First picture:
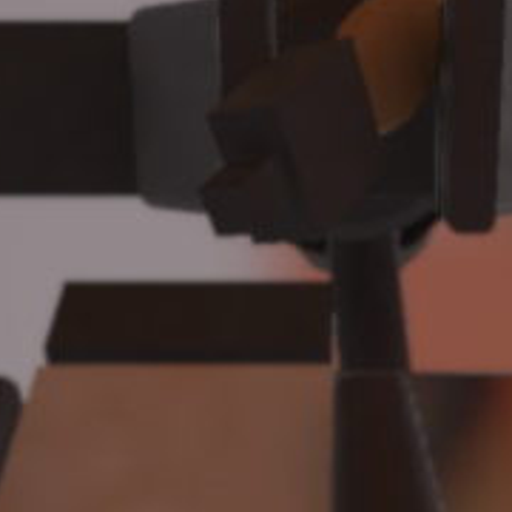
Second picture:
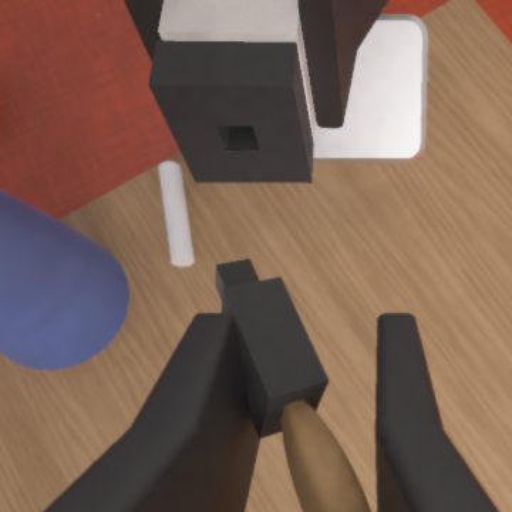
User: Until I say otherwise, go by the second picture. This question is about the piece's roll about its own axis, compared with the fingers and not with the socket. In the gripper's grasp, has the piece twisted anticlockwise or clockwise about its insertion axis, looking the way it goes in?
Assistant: Clockwise

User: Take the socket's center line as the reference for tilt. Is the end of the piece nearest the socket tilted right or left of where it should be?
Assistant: left

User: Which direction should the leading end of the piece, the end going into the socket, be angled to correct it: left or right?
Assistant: right

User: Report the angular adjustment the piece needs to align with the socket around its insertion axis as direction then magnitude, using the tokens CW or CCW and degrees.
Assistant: CCW 18

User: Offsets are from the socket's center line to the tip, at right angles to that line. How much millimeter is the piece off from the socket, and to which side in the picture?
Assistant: 0.9 mm to the right

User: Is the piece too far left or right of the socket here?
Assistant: right

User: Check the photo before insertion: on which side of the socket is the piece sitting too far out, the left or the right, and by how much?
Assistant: The right, 0.9 mm

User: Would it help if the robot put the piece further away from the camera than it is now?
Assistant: No
